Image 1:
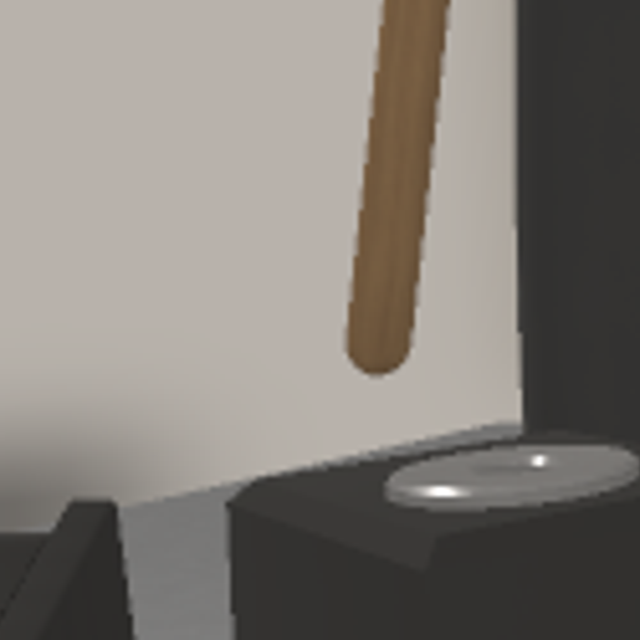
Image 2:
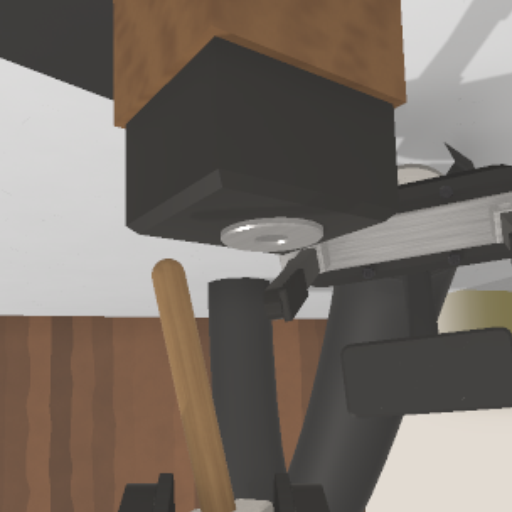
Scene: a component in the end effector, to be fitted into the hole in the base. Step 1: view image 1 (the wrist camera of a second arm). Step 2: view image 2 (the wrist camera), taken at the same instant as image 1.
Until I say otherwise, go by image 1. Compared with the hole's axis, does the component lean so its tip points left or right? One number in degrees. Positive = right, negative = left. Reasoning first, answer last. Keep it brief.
Tip at x=375, y=374
30 mm back along its center line: x=413, y=29
If it were straight, that would be at x=356, y=29
The difference has a component of 57.5 px right
At about 11.72 px/mm, that's 57.5 / 11.72 = 4.9 mm
Its rear end leans asin(4.9 / 30) = 9° that way, so its tip points left
=> -9
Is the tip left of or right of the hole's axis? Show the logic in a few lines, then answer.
Tip at x=375, y=374, hole at x=513, y=465
Gap along the axis ≈ 5.8 mm
Pushed straight in, it lands at x=378, y=442
Its miss has a component of 132.9 px left
Scale that way ≈ 12.42 px/mm
Offset = 132.9 / 12.42 = 10.7 mm
=> left
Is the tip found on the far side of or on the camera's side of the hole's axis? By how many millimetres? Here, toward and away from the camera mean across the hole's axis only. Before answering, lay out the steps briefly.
Image 1: tip at x=375, y=374, hole at x=513, y=465
Image 2: tip at x=165, y=259, hole at x=271, y=239
Let g be the gap along the axis, d the offset away from image 1's camera, and s the offset to the right in image 1
s ≈ -10.7 mm
In image 1 it looks 8.7 mm out along the axis: 0.99 g + 0.16 d + 0.01 s = 8.7
In image 2 it looks -18.1 mm across the axis (right is positive): -0.44 d + 0.9 s = -18.1
Solving: g = 5.8 mm, d = 19.3 mm
=> far side, 19.3 mm
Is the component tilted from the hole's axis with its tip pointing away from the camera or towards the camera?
away
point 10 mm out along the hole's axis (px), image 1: x=505, y=335
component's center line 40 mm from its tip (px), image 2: x=215, y=497
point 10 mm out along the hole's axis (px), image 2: x=273, y=292
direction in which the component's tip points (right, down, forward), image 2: [-0.22, -0.97, 0.10]
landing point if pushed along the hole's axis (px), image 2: x=164, y=226
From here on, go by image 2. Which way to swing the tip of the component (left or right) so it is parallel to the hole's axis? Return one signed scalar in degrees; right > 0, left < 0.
+11
